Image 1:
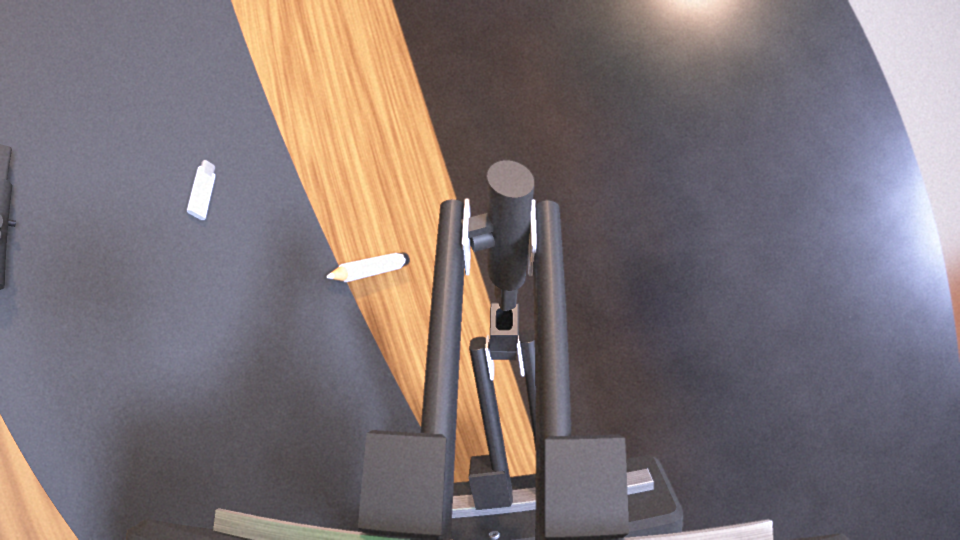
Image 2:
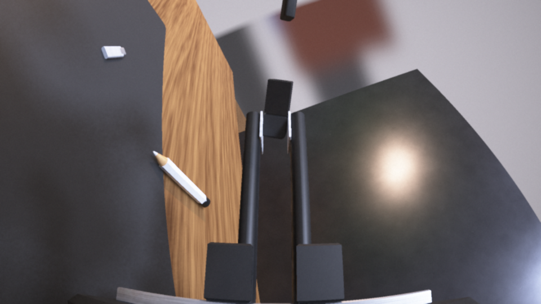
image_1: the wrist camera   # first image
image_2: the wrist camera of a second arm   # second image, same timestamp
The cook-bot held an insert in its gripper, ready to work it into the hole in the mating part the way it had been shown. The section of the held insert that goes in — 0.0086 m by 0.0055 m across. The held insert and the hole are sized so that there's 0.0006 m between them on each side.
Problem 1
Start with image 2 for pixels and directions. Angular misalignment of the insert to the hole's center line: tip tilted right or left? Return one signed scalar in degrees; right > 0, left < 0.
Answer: -1
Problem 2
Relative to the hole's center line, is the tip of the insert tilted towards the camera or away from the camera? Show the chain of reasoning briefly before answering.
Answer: If it were straight, the insert would be seen about 101° from end-on
It's seen about 108° from end-on
Its rear end leans 108 - 101 = 7° away from the camera, so its tip points towards the camera
So: towards
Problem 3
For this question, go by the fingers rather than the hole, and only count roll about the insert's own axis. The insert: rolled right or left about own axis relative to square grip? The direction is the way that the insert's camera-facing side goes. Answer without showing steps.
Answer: right
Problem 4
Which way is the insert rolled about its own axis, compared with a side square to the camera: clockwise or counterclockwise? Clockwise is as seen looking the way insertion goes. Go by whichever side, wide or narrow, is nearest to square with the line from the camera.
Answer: counterclockwise
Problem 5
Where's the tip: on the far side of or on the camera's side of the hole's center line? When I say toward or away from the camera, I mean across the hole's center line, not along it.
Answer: camera's side
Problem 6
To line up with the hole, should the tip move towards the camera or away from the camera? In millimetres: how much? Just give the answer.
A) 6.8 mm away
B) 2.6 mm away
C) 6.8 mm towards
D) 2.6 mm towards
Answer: A
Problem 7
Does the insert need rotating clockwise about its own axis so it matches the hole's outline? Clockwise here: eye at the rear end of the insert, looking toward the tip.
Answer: yes
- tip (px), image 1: [505, 300]
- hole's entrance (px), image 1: [504, 319]
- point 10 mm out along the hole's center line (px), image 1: [504, 307]
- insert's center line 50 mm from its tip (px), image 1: [510, 190]
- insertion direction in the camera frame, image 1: [0.02, 0.53, 0.85]
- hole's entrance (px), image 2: [281, 80]
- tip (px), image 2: [287, 18]
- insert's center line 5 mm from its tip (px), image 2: [288, 8]
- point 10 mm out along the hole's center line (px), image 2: [283, 60]
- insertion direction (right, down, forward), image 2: [-0.12, 0.96, 0.26]
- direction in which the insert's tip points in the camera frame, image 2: [-0.14, 0.98, 0.13]
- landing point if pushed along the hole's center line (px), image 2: [279, 80]
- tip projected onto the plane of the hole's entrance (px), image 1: [503, 335]
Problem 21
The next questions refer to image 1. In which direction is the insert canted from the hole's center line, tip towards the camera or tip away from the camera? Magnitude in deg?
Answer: towards, 7 deg
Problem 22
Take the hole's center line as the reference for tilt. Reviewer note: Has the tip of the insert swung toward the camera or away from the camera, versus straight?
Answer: The tip has swung 7° toward the camera.
